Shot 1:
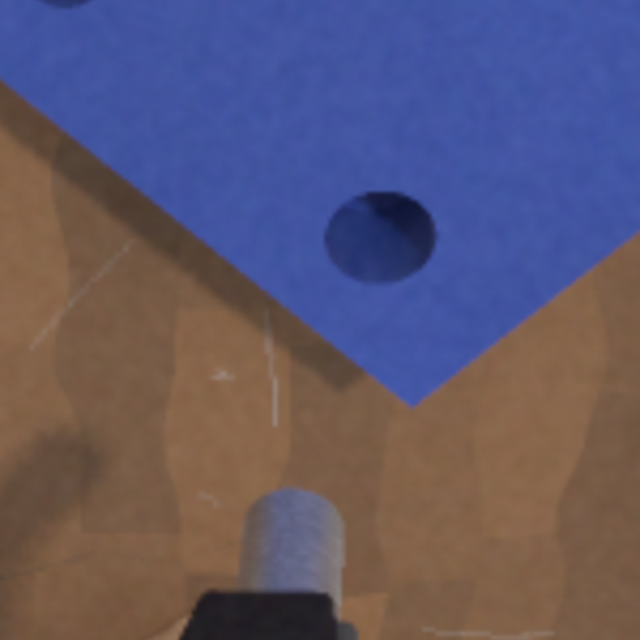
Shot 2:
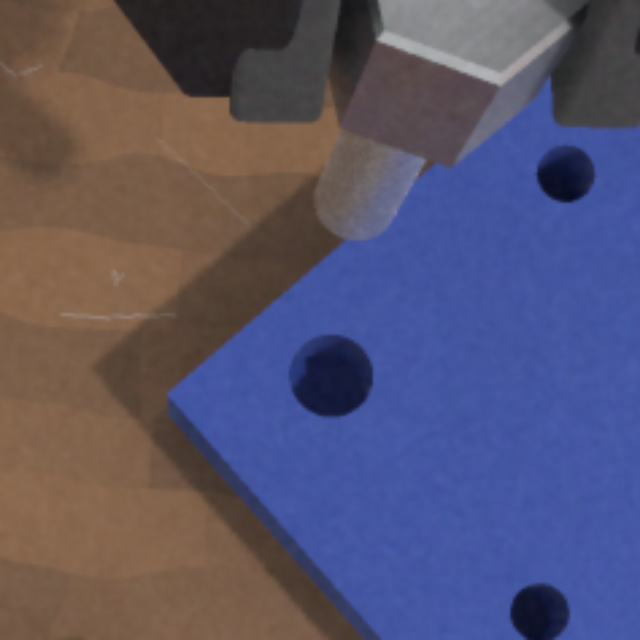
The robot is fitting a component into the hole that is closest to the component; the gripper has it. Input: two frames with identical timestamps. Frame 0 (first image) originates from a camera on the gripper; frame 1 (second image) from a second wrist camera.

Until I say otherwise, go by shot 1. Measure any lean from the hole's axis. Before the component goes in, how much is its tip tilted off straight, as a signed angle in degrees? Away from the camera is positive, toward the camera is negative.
+5.6°

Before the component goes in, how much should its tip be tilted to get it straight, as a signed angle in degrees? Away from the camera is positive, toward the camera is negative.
-5.6°

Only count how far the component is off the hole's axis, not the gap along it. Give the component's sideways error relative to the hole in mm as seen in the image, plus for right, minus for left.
-8.6 mm

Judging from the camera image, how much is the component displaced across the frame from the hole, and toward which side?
8.6 mm toward the left

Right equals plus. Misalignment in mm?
-8.6 mm

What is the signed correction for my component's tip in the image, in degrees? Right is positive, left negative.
-5.3°

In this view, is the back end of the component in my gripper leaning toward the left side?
Yes

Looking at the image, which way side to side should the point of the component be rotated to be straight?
Left
